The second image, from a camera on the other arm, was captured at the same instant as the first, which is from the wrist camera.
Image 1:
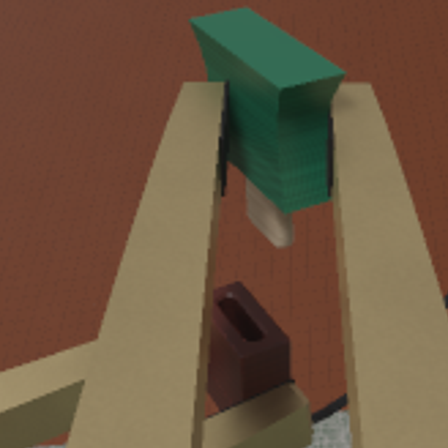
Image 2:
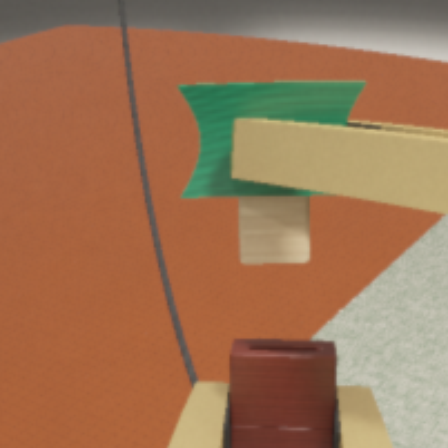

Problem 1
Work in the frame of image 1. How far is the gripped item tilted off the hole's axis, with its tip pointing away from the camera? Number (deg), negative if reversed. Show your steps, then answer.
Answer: Tip at [270, 229]
30 mm back along its center line: [263, 84]
If it were straight, that would be at [266, 87]
The difference has a component of 2.9 px away from the camera
At about 2.49 px/mm, that's 2.9 / 2.49 = 1.2 mm
Its tail end leans asin(1.2 / 30) = 2° that way, so its tip points toward the camera
So: -2
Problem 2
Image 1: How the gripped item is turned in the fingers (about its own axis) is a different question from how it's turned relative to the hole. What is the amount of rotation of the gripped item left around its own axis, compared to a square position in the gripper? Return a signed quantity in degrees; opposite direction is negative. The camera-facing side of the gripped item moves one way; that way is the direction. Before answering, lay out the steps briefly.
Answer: Across its tip, its midline runs from [261, 232] to [278, 227]
Square in the fingers, that would run from [260, 229] to [279, 229]
So it's rolled about 27° right
So: -27
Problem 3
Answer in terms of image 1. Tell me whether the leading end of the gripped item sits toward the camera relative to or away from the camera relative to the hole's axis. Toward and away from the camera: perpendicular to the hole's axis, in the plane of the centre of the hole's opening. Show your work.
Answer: Image 1: tip at [270, 229], hole at [240, 316]
Image 2: tip at [274, 261], hole at [284, 346]
Let g be the gap along the axis, d the offset away from image 1's camera, and s the offset to the right in image 1
s ≈ 6.3 mm
In image 1 it looks 16.1 mm out along the axis: 0.78 g + 0.62 d - 0.01 s = 16.1
In image 2 it looks -2.4 mm across the axis (right is positive): -0.9 d + 0.43 s = -2.4
Solving: g = 16.2 mm, d = 5.7 mm
So: Away
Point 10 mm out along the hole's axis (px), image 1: [238, 275]
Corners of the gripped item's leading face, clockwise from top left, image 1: [246, 215], [262, 211], [295, 244], [278, 249]
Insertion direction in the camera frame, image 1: [-0.01, 0.89, 0.46]
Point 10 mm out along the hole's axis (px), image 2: [285, 300]
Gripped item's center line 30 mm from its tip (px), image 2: [272, 119]
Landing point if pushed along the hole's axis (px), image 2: [273, 334]
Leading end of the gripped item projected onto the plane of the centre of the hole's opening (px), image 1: [271, 297]
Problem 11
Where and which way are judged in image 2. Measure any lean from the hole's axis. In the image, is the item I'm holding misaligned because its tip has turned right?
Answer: Yes
